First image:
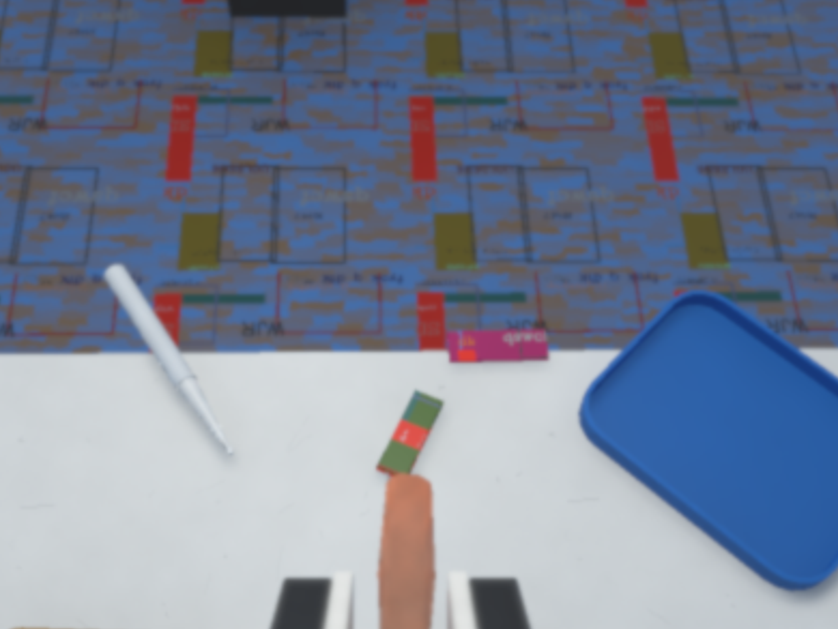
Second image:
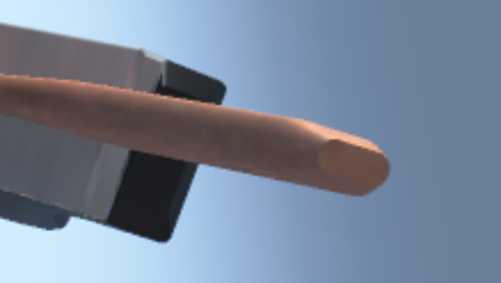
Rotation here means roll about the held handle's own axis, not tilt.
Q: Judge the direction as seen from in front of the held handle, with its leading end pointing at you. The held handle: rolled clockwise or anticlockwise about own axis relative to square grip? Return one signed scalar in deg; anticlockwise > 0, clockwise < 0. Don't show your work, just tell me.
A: +4
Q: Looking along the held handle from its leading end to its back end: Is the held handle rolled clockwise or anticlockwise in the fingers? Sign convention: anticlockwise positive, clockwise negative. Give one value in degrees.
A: +4
